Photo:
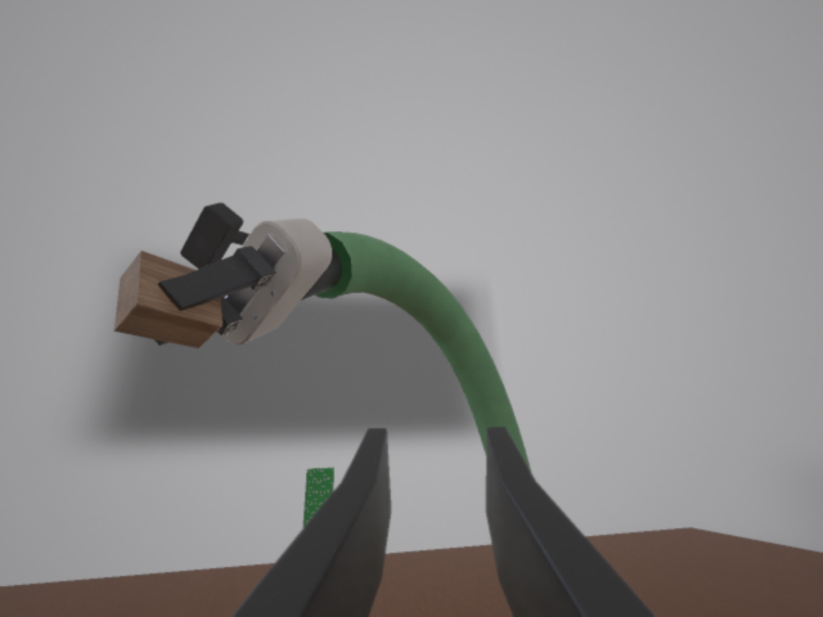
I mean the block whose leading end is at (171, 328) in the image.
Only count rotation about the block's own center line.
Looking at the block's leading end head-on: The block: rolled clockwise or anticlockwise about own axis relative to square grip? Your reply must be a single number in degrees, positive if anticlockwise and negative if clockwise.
-8

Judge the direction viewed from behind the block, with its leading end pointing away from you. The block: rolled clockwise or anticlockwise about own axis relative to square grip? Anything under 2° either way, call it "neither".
Anticlockwise

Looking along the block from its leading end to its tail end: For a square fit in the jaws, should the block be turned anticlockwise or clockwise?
Anticlockwise

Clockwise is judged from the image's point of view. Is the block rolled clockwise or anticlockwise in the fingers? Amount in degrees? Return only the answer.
8° clockwise
